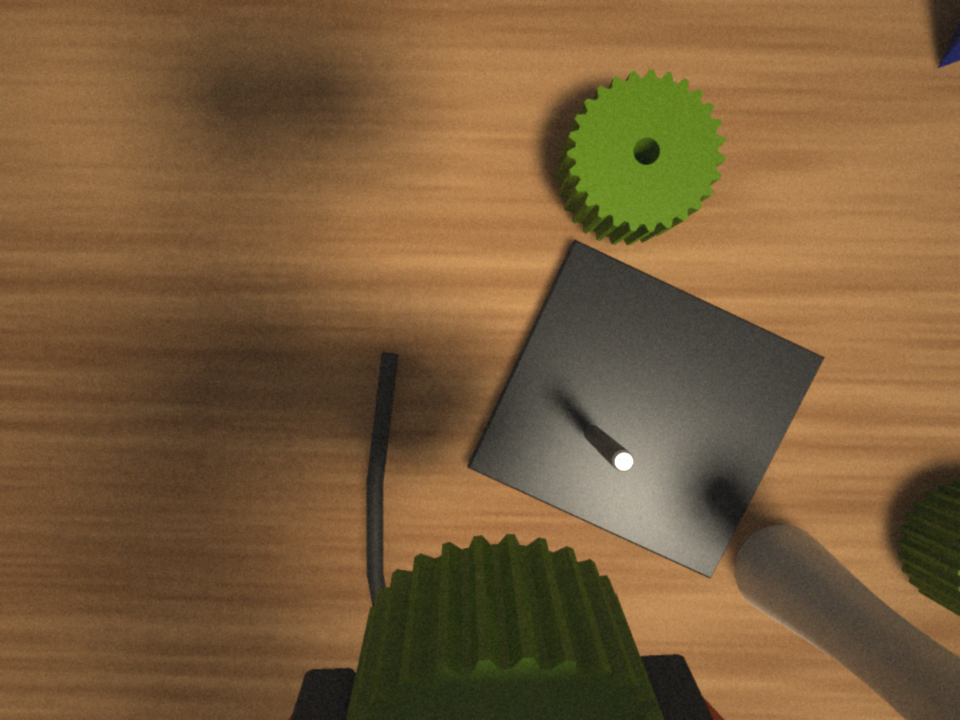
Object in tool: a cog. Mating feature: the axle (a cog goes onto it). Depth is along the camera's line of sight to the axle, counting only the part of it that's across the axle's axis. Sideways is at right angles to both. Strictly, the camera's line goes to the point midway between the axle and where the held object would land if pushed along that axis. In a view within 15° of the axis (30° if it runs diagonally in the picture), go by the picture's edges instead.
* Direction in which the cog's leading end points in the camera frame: [-0.05, -0.40, 0.92]
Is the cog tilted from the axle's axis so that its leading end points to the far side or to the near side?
Near side
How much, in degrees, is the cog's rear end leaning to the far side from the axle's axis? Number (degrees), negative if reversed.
20
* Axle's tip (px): [623, 461]
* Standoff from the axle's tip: 33.1 mm
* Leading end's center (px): [494, 626]
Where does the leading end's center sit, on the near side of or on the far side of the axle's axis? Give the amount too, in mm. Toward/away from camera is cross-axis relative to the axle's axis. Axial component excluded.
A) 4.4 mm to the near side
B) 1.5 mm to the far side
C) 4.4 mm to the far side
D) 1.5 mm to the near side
C
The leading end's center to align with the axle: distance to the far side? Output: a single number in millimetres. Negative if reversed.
-4.4
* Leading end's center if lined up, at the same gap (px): [687, 518]
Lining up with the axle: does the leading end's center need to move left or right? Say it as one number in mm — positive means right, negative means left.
40.1
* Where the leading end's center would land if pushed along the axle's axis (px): [491, 537]
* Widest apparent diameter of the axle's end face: 17 px
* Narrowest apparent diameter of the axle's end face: 17 px
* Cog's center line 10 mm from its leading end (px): [499, 689]
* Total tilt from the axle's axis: 21 degrees
